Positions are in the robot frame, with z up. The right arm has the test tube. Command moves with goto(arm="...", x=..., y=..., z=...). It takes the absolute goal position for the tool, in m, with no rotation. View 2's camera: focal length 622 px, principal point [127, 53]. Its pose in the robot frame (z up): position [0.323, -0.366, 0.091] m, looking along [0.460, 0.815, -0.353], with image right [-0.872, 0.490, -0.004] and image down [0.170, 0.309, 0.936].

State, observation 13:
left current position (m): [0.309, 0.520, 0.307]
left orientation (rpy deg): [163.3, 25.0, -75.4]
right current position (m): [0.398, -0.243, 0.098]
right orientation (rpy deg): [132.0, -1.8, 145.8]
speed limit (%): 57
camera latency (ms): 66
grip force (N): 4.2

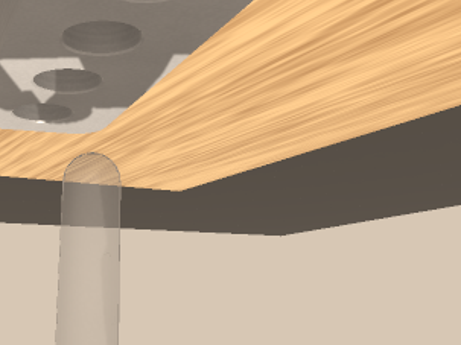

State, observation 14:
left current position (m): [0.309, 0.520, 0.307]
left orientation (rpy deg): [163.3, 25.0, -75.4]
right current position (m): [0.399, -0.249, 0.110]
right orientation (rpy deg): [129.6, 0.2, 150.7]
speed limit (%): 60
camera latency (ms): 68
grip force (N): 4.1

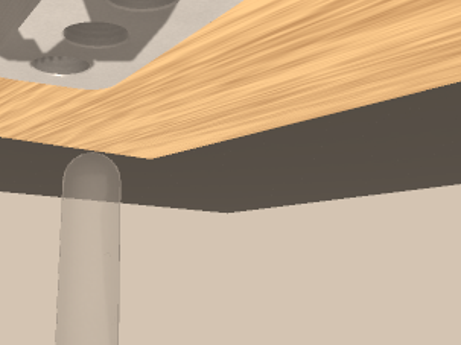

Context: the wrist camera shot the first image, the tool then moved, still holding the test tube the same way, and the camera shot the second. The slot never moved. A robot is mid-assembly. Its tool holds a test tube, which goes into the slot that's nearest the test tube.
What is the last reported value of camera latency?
68 ms

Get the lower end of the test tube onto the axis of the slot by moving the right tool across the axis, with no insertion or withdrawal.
goto(arm="right", x=0.399, y=-0.249, z=0.110)

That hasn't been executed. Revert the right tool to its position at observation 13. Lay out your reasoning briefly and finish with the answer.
Now at [0.399, -0.249, 0.110]
Move by [-0.001, 0.006, -0.012]
x: 0.399 - 0.001 = 0.398
y: -0.249 + 0.006 = -0.243
z: 0.110 - 0.012 = 0.098
Final answer: goto(arm="right", x=0.398, y=-0.243, z=0.098)

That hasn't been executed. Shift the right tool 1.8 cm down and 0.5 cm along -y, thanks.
goto(arm="right", x=0.399, y=-0.254, z=0.092)
